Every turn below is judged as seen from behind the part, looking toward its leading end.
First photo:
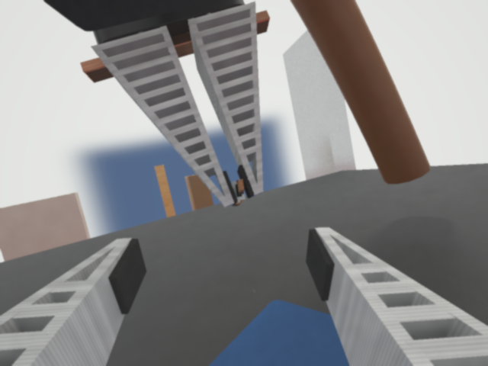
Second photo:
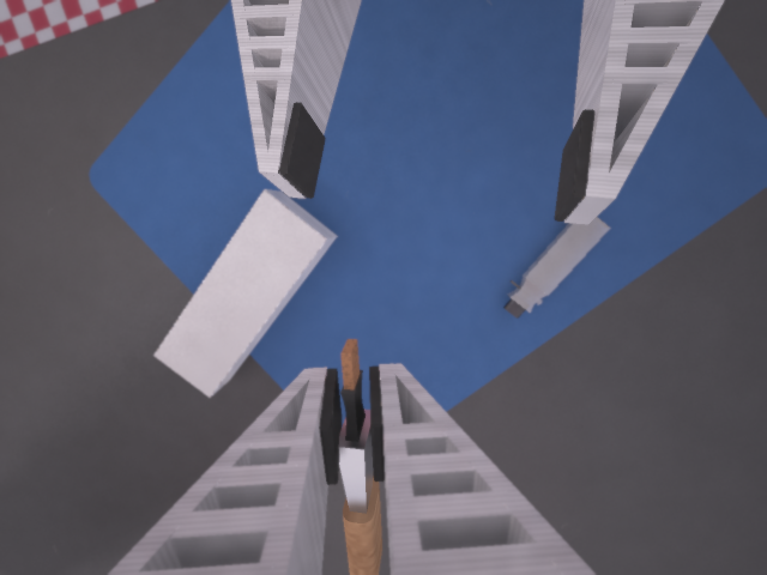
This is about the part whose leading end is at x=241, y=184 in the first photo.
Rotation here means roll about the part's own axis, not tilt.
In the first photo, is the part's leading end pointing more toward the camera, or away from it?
Toward
